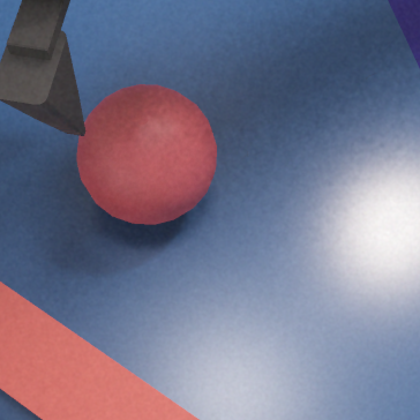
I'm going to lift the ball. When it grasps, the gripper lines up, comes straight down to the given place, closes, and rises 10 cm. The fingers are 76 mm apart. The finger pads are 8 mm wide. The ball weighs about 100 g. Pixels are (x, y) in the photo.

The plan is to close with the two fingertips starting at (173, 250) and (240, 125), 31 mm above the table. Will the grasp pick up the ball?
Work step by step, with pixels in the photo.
Way in: clear.
The fingers overlap it by 20 mm from their tips.
They only catch its edge, so the first finger pushes it aside.
Answer: No
